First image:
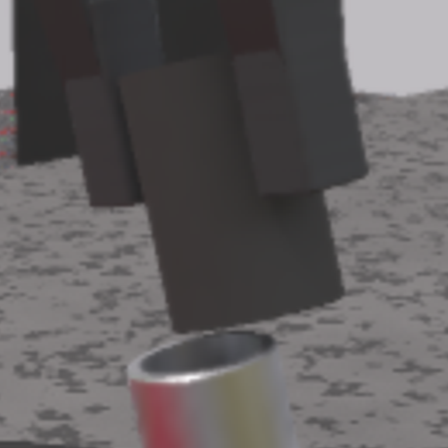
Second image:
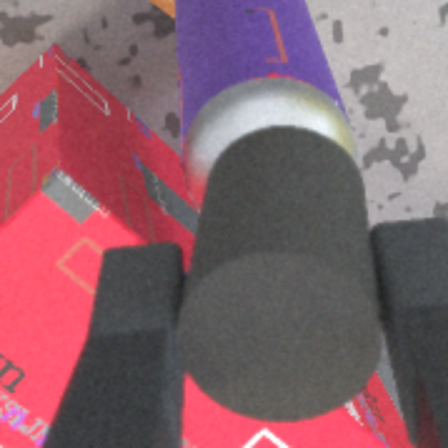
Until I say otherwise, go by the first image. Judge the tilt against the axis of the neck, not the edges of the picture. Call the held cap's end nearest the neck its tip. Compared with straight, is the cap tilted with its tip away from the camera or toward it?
It's tilted with its tip toward the camera.
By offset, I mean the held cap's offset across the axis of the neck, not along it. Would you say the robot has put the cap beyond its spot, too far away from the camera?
Yes
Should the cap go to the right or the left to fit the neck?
It should go to the left.
